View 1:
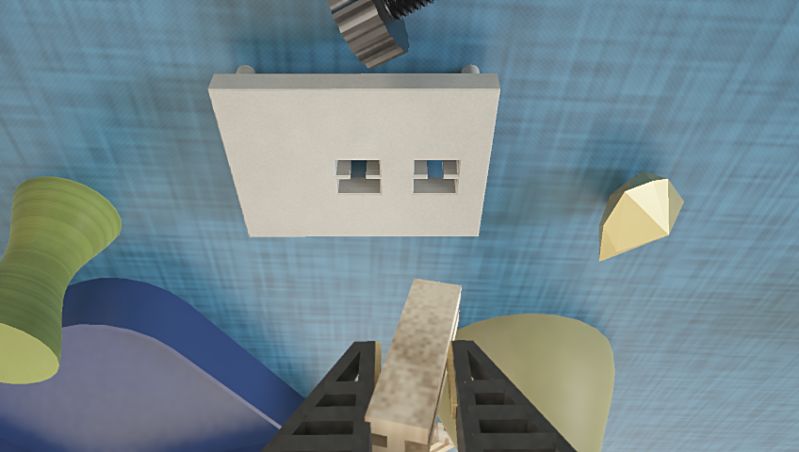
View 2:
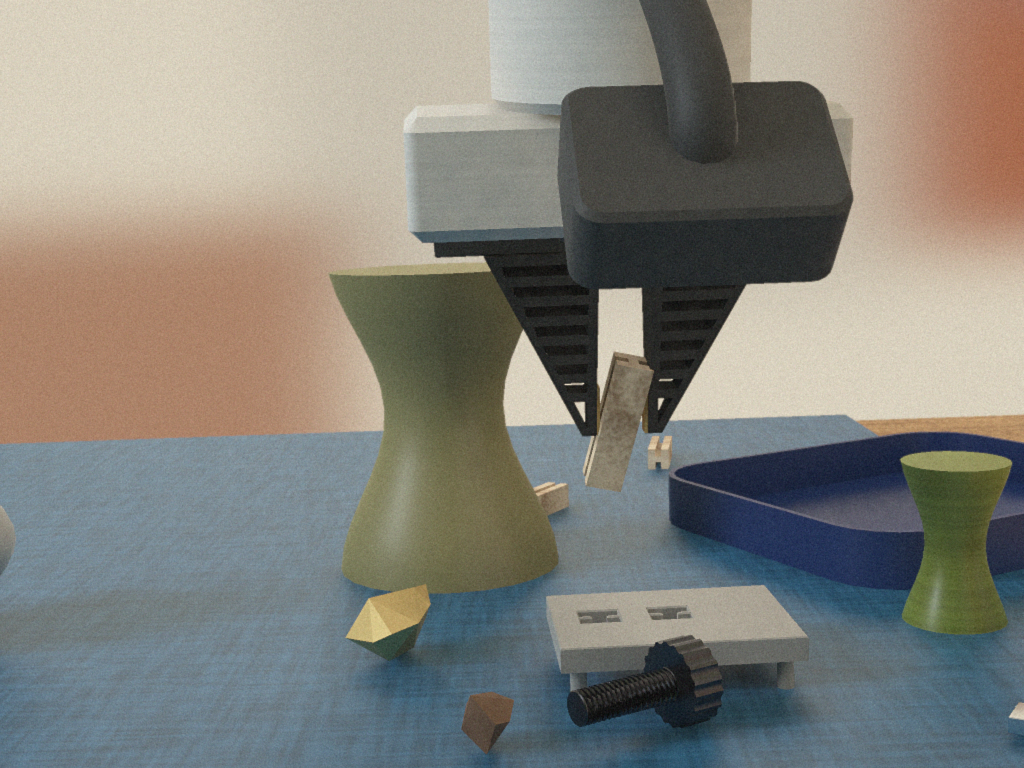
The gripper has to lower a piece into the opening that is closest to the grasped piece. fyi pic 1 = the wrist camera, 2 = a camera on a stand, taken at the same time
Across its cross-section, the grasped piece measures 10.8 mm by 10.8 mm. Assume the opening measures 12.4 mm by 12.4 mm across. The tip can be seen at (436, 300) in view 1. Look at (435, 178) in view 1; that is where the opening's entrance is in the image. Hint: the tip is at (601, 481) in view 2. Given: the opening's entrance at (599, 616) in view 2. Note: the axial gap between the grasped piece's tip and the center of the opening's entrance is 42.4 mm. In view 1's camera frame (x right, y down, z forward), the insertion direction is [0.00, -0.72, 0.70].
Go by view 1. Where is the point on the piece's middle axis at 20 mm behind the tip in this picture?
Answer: (419, 361)

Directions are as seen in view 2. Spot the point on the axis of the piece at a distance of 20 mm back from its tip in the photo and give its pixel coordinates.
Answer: (617, 422)

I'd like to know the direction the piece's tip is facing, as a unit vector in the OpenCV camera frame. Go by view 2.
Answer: [-0.21, 0.91, 0.37]

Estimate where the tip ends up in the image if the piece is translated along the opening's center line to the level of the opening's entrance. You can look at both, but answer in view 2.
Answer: (605, 615)

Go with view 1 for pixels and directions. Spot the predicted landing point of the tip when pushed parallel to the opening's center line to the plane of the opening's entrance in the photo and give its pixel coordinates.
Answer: (429, 179)

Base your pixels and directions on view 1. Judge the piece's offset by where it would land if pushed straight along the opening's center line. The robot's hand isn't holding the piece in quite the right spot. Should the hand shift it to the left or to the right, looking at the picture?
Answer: It should shift it to the right.

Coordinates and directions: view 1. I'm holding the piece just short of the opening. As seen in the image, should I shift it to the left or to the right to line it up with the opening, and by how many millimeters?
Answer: To the right, 1.9 mm

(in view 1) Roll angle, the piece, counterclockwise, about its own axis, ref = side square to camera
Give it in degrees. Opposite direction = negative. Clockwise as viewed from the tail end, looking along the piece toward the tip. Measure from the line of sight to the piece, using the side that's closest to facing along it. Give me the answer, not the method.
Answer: 9

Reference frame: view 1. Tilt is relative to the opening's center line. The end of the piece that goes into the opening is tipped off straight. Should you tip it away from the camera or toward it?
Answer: toward

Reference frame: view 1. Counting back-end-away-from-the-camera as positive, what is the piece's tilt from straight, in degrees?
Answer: -16 degrees

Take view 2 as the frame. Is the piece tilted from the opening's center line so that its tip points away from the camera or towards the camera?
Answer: Away

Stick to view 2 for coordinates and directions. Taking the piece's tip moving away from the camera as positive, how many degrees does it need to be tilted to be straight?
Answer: -14°
